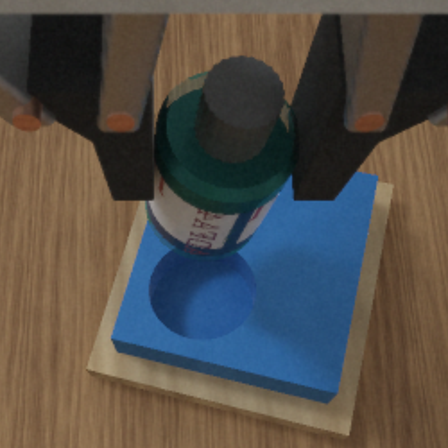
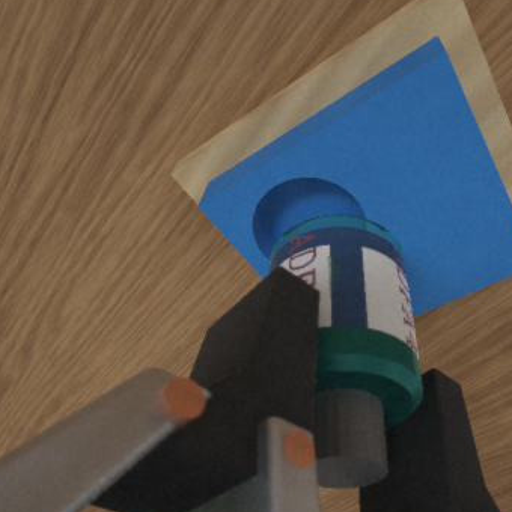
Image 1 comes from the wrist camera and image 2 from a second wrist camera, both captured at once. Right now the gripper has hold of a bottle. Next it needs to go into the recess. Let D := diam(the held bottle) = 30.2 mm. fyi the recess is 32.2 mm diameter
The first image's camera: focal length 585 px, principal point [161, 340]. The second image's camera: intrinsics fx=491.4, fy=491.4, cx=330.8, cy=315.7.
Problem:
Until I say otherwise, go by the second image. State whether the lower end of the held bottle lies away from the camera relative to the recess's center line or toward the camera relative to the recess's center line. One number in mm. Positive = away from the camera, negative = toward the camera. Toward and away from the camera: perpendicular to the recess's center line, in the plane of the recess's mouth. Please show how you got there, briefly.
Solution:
The second image: leading end at [336, 259], recess at [309, 230]
The first image: leading end at [201, 209], recess at [202, 289]
Let g be the gap along the axis, d the offset away from the second image's camera, and s the offset to the right in the second image
s ≈ 7.3 mm
In the second image it looks 5.8 mm out along the axis: 0.54 g + 0.84 d - 0.04 s = 5.8
In the first image it looks 20.9 mm out along the axis: 0.39 g - 0.7 d + 0.6 s = 20.9
Solving: g = 25.7 mm, d = -9.3 mm
Answer: -9.3
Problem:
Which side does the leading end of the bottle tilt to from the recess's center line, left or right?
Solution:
left
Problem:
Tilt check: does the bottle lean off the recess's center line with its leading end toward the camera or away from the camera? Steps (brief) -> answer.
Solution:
Leading end at [336, 259]
30 mm back along its center line: [339, 372]
If it were straight, that would be at [333, 355]
The difference has a component of 18.7 px away from the camera
At about 3.62 px/mm, that's 18.7 / 3.62 = 5.2 mm
Its back end leans asin(5.2 / 30) = 10° that way, so its leading end points toward the camera
Answer: toward
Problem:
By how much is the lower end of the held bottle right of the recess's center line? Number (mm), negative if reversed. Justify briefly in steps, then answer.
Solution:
Leading end at [336, 259], recess at [309, 230]
Gap along the axis ≈ 25.8 mm
Pushed straight in, it lands at [338, 203]
Its miss has a component of 26.6 px right
Scale that way ≈ 3.65 px/mm
Offset = 26.6 / 3.65 = 7.3 mm
Answer: 7.3
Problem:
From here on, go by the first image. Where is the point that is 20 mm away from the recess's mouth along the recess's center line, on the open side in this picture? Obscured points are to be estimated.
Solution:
[202, 259]
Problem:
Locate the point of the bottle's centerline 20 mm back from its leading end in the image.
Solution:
[215, 172]
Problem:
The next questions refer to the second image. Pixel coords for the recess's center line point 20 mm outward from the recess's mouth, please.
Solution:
[305, 274]
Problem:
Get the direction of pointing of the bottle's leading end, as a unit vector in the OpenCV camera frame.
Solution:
[-0.01, -0.79, 0.61]
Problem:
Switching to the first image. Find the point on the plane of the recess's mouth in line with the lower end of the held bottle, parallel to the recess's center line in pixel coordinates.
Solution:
[201, 253]
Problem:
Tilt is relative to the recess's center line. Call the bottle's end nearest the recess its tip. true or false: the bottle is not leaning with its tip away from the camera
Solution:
false
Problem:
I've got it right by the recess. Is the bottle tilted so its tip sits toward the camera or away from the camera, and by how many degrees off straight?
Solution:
Tip away from the camera, 6°
